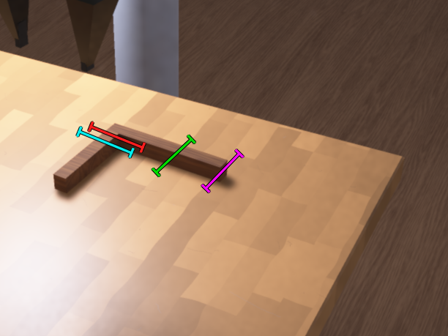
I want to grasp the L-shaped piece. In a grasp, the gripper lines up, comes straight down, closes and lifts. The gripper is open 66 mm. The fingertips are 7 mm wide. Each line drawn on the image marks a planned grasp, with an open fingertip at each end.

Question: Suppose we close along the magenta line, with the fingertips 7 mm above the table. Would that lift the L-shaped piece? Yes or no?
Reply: Yes
